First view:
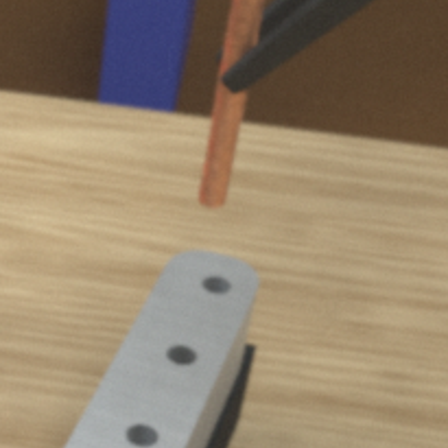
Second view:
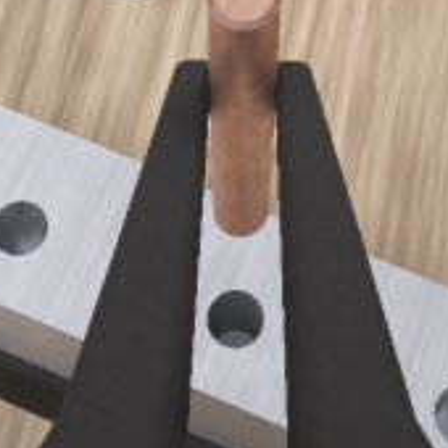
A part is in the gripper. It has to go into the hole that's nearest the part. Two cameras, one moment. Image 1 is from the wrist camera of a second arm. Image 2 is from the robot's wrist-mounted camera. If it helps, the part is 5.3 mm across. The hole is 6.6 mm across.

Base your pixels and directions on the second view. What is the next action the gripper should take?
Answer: It's lined up and straight, so guide it straight in.
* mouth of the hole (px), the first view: (181, 355)
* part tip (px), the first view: (211, 202)
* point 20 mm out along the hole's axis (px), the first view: (195, 278)
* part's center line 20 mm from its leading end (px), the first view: (228, 107)
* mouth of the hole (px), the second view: (235, 319)
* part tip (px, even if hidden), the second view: (240, 211)
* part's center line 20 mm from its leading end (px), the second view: (242, 130)
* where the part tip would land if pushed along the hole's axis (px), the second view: (239, 322)
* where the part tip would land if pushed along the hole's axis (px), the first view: (183, 354)
